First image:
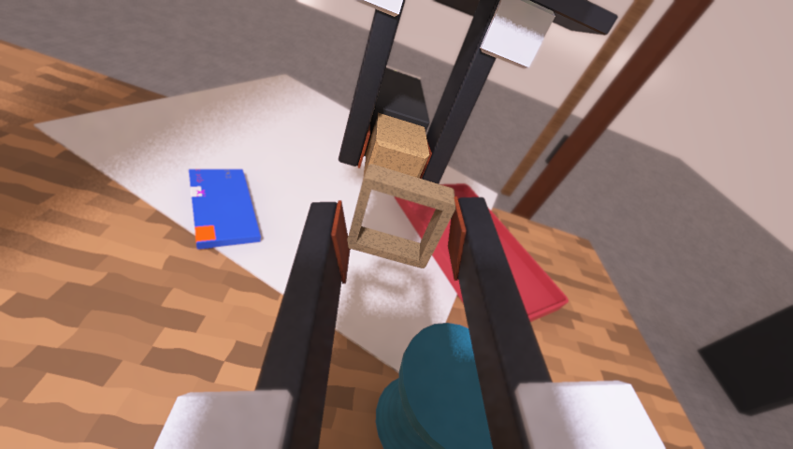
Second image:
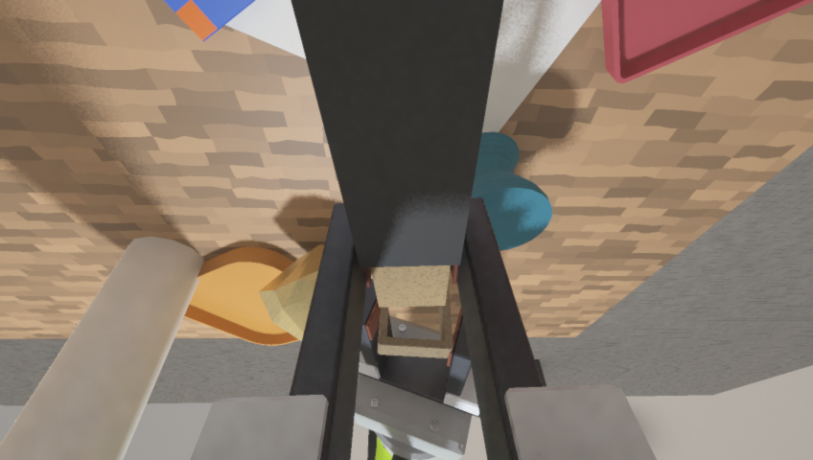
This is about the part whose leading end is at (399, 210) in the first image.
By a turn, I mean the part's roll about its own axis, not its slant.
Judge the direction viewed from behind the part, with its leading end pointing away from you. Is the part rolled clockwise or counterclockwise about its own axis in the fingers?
Clockwise
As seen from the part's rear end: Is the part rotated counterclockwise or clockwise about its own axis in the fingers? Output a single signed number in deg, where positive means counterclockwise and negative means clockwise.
-18
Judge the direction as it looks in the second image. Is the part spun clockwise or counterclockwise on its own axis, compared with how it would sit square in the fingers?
Counterclockwise
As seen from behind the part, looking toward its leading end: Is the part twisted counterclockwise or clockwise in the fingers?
Clockwise
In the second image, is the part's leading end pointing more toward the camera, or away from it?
Toward
